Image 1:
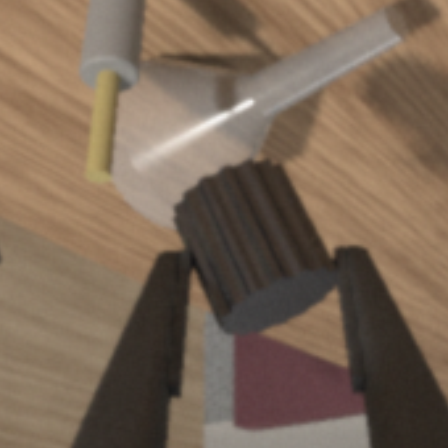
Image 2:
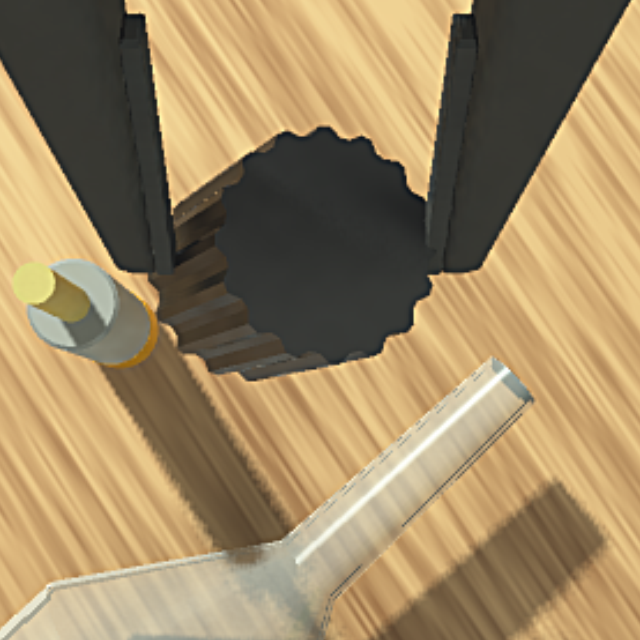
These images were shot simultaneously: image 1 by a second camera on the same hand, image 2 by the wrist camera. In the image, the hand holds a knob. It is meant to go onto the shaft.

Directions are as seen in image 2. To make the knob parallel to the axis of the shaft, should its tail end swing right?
No
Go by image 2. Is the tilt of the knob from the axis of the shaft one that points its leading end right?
No
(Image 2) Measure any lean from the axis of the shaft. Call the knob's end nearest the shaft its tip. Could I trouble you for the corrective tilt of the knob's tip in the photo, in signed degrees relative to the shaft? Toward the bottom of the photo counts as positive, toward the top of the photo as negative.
-1.7°
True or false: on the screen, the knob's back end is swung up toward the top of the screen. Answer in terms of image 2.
True
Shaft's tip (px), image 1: (98, 176)
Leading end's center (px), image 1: (230, 196)
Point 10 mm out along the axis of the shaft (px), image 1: (94, 223)
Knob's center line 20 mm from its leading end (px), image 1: (272, 286)
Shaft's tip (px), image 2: (33, 283)
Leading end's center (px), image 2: (247, 278)
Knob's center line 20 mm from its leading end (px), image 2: (315, 249)
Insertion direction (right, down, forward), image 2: [0.00, 0.13, 0.99]
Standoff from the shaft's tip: 4.6 mm
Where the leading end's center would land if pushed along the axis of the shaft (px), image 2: (249, 283)
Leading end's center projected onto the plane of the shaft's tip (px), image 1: (230, 175)
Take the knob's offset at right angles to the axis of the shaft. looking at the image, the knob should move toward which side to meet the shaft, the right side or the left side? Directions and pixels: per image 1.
the left side
